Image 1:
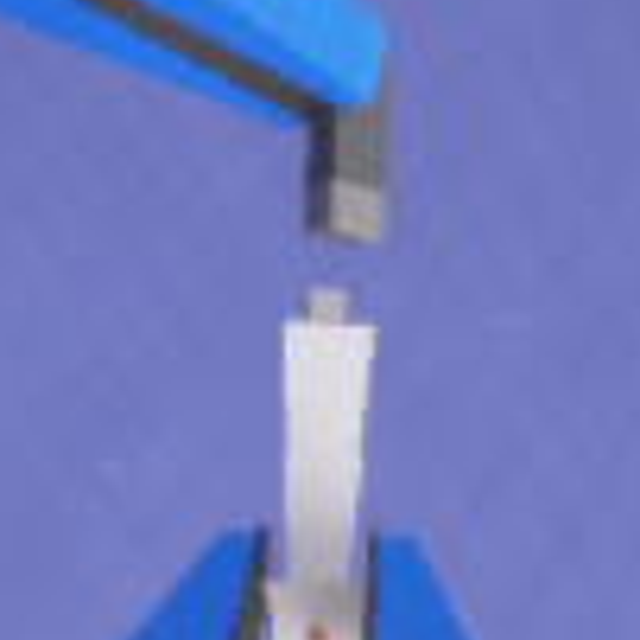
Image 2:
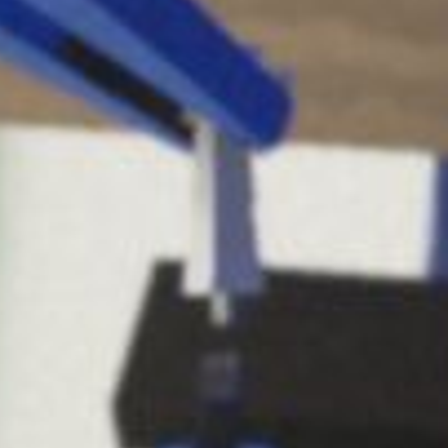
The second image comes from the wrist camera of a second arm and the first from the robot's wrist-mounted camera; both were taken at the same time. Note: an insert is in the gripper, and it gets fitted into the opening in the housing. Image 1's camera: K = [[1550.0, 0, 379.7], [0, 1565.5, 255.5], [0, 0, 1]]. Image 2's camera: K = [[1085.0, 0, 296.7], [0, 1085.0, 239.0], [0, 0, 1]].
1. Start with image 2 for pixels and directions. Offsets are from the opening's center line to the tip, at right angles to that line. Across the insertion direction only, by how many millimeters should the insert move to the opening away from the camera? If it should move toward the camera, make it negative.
+1.7 mm
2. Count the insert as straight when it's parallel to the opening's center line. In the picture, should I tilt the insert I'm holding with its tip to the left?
Yes
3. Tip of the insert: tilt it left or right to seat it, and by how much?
Left by 2°
